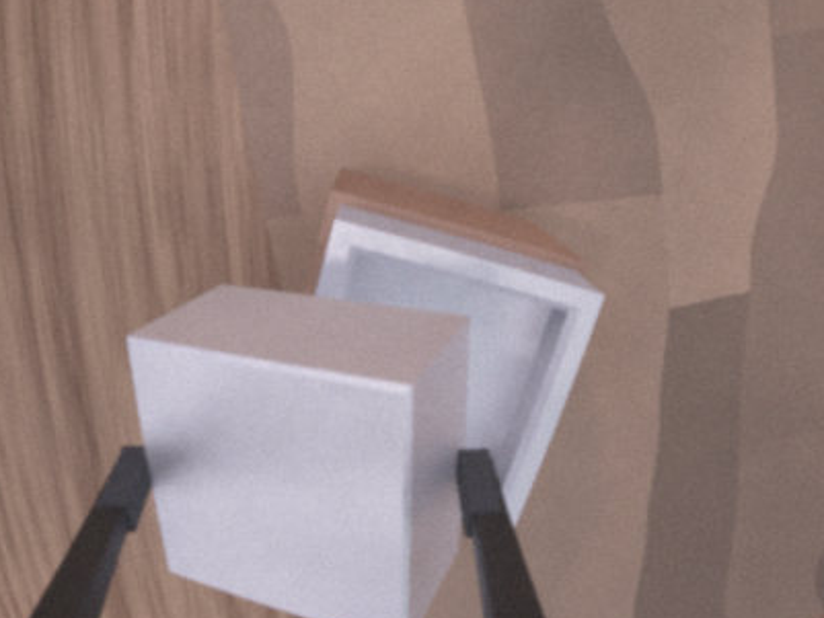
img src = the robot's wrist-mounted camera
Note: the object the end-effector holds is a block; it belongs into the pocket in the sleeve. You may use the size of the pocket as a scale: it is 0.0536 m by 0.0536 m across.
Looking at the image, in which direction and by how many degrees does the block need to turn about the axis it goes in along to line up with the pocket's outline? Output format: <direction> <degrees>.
clockwise 15.1
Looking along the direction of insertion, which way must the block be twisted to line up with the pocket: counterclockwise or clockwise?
clockwise
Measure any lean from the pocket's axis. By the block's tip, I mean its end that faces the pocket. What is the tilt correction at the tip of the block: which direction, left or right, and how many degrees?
Left, 23.6°
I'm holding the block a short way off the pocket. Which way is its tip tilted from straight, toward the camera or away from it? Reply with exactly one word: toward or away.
toward
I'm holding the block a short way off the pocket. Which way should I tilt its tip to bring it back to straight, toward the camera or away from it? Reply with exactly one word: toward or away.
away
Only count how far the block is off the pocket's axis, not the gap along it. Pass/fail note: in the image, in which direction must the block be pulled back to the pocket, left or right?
Right
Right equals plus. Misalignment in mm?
-20 mm
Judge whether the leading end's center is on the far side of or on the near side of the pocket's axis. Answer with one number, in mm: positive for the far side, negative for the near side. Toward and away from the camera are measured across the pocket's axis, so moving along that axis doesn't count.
-8
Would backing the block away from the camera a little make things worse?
No
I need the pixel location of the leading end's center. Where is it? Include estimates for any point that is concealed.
[342, 418]
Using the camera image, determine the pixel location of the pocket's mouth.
[433, 387]
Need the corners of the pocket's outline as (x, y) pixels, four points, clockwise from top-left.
[355, 254], [570, 313], [499, 501], [302, 455]
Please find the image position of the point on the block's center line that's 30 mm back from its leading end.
[267, 497]
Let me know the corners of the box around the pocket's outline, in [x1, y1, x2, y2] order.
[302, 254, 570, 501]
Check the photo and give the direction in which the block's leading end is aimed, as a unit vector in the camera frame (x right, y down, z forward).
[0.40, -0.37, 0.84]
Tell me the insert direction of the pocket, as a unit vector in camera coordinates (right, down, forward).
[0.00, -0.33, 0.95]
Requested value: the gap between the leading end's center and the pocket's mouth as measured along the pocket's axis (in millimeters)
33 mm
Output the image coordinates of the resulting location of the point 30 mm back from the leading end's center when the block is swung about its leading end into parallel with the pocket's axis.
[337, 494]
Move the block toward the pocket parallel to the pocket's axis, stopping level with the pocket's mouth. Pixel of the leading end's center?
[347, 362]
